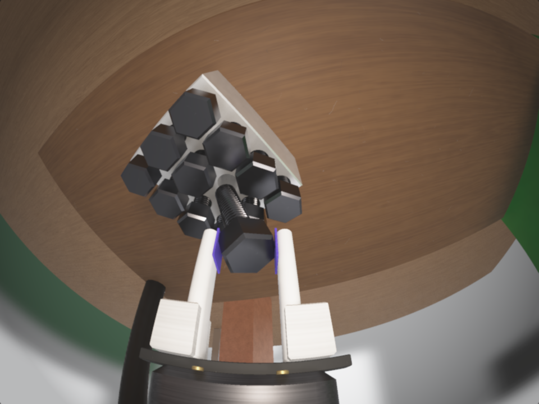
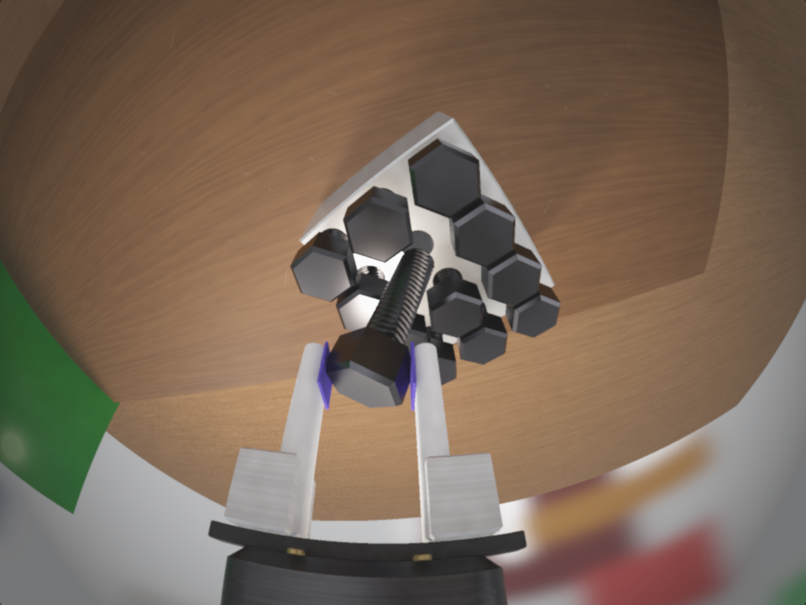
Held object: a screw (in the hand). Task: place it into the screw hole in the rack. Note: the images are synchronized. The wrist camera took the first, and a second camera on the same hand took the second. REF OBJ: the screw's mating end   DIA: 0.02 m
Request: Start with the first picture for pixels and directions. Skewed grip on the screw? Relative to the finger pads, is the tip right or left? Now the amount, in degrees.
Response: Left, 19 degrees
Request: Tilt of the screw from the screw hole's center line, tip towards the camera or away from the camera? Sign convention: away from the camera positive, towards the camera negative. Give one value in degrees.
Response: 14
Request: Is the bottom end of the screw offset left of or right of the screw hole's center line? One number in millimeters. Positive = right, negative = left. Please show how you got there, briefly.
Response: Tip at (225, 193), screw hole at (227, 182)
Gap along the axis ≈ 18.4 mm
Pushed straight in, it lands at (228, 182)
Its miss has a component of 0.2 px right
Scale that way ≈ 1.01 px/mm
Offset = 0.2 / 1.01 = 0.2 mm
Answer: 0.2
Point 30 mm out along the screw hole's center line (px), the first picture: (223, 201)
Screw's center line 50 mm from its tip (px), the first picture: (237, 223)
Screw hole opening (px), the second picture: (417, 245)
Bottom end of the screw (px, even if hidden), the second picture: (418, 261)
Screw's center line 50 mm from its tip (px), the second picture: (389, 325)
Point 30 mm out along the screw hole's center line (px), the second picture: (420, 271)
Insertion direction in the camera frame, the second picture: [-0.03, -0.62, 0.78]
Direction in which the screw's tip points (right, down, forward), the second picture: [0.30, -0.69, 0.66]
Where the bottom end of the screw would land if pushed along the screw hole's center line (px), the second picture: (416, 246)
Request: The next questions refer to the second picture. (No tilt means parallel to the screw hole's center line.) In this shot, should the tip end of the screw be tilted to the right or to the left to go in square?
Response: It should be tilted to the left.
